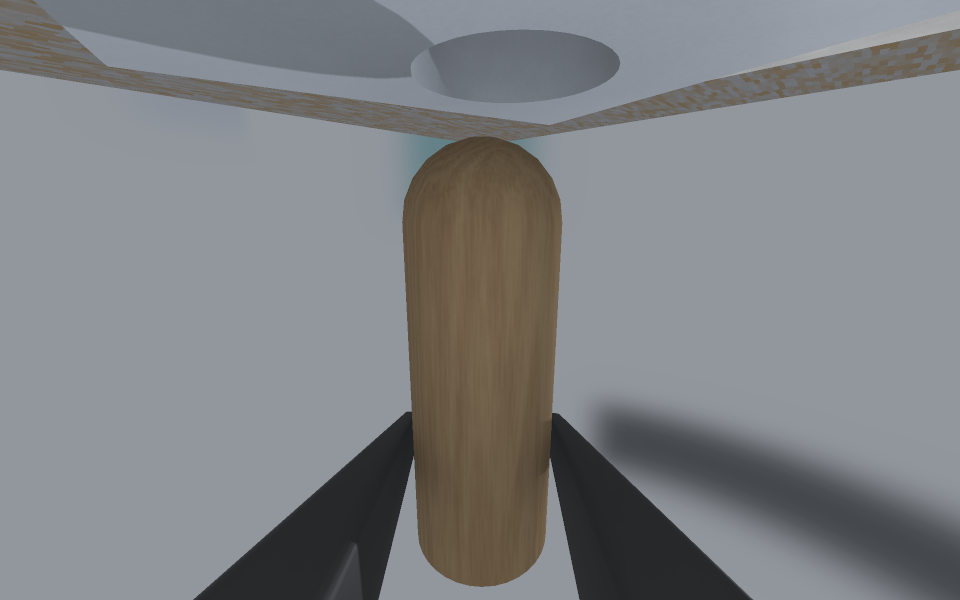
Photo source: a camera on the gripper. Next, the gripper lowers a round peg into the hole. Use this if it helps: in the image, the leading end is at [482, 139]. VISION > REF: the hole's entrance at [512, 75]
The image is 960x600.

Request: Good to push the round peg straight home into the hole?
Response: No. Move the round peg 0.51 cm right and 0.55 cm toward the camera. Then slide it straight in.
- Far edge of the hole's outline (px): [509, 102]
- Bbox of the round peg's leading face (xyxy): [465, 136, 498, 141]
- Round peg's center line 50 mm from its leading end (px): [481, 389]
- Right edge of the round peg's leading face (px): [498, 139]
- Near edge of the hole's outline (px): [518, 29]
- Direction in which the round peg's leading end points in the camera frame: [0.00, -0.97, -0.25]
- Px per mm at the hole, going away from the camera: 2.1
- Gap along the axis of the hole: 0.86 cm
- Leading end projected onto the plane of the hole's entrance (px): [482, 86]
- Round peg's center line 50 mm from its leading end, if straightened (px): [481, 389]
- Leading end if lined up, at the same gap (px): [511, 133]
